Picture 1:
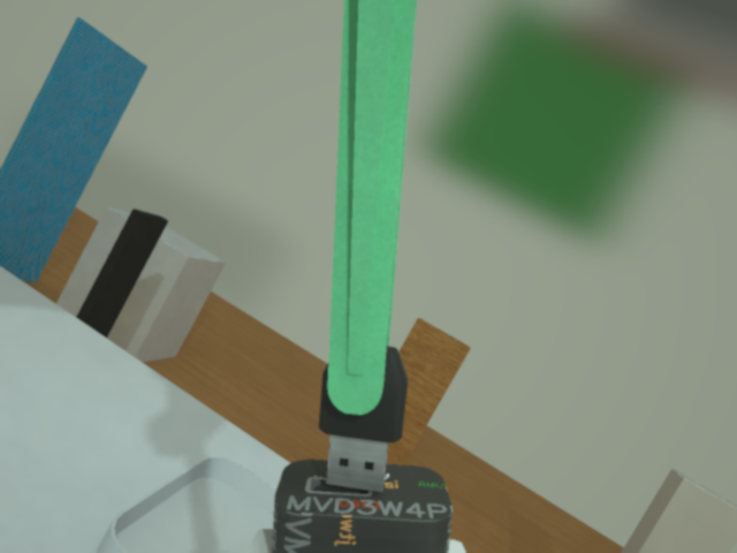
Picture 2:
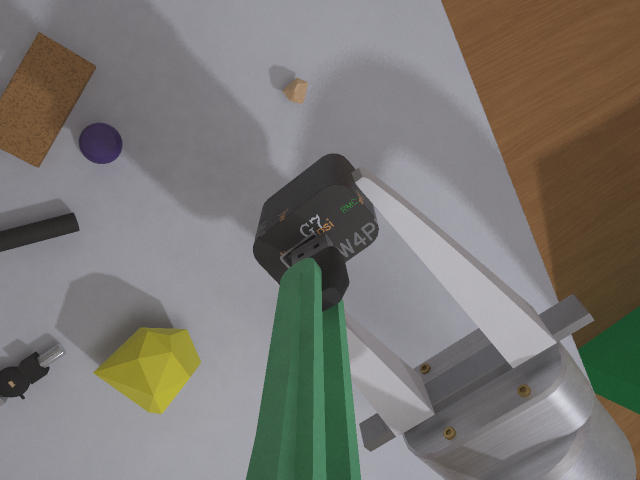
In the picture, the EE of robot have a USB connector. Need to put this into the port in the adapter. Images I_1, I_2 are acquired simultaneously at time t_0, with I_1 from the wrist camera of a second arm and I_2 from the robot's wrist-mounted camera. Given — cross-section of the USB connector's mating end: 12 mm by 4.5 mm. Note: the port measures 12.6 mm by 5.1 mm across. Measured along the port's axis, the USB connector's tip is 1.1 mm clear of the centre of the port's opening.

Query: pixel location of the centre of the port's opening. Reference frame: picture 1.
(339, 486)
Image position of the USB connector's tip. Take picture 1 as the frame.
(355, 482)
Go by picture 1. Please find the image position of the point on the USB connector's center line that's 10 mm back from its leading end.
(359, 439)
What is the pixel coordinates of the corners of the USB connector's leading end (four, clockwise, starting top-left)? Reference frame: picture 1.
(329, 473), (384, 480), (382, 493), (325, 484)
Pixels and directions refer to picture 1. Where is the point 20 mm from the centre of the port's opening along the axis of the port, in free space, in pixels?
(345, 396)
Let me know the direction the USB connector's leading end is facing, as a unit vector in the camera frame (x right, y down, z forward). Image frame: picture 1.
[-0.09, 0.98, 0.19]
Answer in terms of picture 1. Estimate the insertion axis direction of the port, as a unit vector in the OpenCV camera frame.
[-0.07, 0.99, 0.11]
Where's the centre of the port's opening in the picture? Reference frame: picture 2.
(303, 252)
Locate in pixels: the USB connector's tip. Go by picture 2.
(311, 247)
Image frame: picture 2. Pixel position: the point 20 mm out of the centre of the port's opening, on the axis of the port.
(301, 284)
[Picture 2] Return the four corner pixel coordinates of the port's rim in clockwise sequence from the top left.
(281, 257), (313, 234), (324, 246), (292, 269)
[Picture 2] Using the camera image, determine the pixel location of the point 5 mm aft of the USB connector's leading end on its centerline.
(312, 255)
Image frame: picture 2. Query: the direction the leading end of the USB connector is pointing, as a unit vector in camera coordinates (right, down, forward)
[-0.07, -0.46, 0.88]
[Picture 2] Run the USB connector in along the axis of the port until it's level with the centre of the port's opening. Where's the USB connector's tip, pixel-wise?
(311, 245)
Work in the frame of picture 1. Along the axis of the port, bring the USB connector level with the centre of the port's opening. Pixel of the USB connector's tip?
(355, 487)
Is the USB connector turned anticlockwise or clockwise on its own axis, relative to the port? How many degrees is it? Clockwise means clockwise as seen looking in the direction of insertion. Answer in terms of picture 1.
6 deg clockwise
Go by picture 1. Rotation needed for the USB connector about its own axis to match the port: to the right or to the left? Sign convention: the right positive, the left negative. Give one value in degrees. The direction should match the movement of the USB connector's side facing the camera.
6
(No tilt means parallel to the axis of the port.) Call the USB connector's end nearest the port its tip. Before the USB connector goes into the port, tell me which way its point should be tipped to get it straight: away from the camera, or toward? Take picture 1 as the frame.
Toward
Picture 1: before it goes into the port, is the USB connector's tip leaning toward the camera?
no
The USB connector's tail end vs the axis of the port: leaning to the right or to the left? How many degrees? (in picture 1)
1 deg right
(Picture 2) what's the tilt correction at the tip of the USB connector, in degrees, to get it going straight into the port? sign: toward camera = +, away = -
-3°
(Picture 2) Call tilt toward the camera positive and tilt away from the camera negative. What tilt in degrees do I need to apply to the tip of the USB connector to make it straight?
-3°
